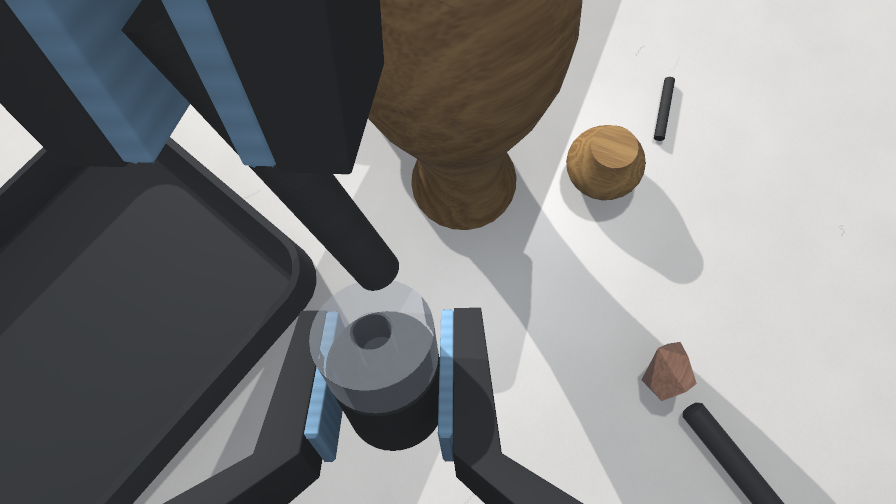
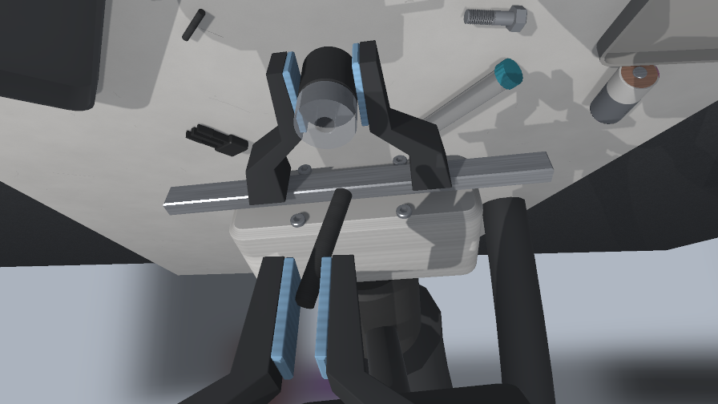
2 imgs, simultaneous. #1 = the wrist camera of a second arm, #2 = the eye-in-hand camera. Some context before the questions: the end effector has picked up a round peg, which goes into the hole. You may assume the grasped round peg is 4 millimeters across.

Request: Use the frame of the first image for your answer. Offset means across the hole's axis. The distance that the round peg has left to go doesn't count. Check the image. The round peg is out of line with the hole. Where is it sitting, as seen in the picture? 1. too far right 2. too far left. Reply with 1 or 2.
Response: 1
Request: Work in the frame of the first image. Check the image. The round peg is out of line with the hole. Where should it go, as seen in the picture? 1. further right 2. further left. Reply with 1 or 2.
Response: 2
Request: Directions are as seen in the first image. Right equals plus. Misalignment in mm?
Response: 2.5 mm
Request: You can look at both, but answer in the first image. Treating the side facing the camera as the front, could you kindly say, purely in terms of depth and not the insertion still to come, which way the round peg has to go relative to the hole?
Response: Toward the back
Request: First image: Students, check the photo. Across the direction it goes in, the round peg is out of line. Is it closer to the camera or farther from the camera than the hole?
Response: Closer
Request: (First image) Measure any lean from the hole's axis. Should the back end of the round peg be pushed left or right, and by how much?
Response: Right, 16°
